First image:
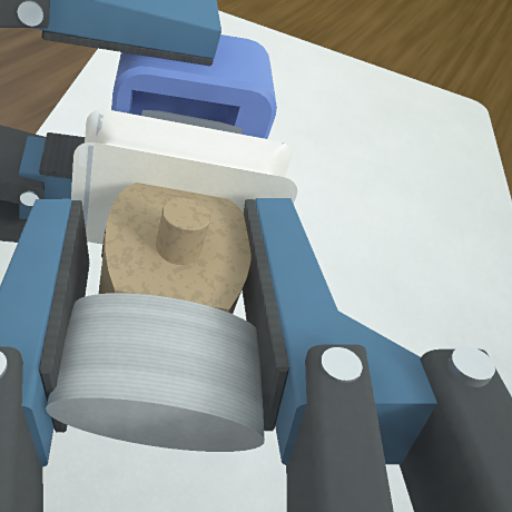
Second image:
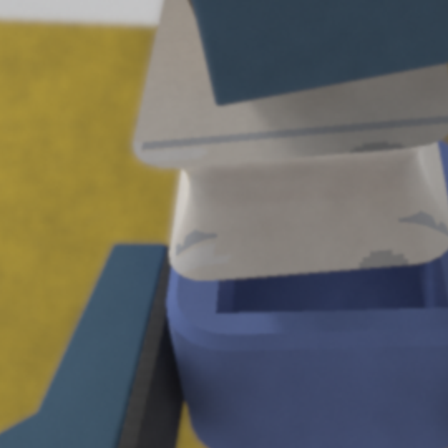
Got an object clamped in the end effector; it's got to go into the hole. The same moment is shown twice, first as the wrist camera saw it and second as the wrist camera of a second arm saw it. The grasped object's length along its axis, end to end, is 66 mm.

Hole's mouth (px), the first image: [177, 141]
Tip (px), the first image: [185, 142]
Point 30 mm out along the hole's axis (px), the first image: [171, 245]
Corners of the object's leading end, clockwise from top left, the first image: [160, 111], [220, 122], [208, 171], [151, 161]
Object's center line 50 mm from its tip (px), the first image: [166, 326]
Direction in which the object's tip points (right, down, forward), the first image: [0.08, -0.66, 0.75]
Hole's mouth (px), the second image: [329, 233]
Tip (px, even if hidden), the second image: [320, 216]
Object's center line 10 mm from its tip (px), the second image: [310, 139]
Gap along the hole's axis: 0.1 cm
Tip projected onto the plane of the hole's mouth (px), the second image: [320, 223]
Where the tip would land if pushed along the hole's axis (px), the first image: [185, 139]
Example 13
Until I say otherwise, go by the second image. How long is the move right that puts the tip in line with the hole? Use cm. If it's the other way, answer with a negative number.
+0.1
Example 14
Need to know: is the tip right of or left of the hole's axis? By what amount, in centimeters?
Left, 0.1 cm
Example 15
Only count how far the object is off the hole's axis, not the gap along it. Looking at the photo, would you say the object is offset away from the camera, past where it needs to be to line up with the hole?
Yes
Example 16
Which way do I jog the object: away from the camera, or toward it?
toward
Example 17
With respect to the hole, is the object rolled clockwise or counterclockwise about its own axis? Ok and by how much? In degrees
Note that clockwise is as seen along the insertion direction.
Clockwise, 1 degree
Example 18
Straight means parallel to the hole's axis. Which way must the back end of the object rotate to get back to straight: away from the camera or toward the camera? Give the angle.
Away from the camera, 3°
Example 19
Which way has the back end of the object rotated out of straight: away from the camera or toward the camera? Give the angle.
Toward the camera, 3°
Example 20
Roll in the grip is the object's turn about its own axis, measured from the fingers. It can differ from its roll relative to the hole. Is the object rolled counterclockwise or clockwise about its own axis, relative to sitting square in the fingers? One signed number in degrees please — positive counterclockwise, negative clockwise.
-9
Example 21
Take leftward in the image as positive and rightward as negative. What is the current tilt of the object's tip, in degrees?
-5°
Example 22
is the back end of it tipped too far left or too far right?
left
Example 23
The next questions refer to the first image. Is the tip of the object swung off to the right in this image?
Yes.
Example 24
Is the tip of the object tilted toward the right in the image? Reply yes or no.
yes
